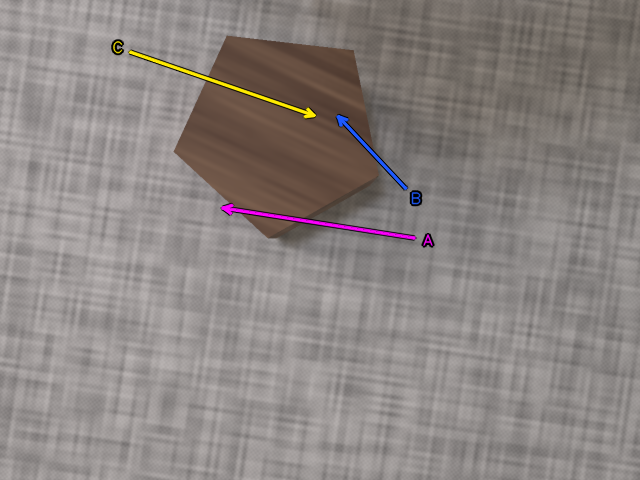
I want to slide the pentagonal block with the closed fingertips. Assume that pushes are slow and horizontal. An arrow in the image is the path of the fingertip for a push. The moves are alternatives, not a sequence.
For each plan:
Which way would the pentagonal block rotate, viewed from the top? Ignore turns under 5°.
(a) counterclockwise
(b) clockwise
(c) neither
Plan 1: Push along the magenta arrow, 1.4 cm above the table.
b
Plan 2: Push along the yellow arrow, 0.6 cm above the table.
b
